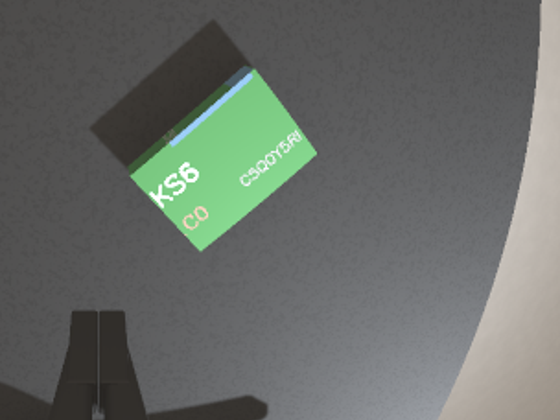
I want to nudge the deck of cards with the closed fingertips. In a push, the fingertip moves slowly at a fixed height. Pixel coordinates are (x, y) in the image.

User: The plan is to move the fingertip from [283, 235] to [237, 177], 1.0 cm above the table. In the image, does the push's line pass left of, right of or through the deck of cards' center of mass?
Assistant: Through it

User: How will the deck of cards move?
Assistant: It slides along with almost no turn.
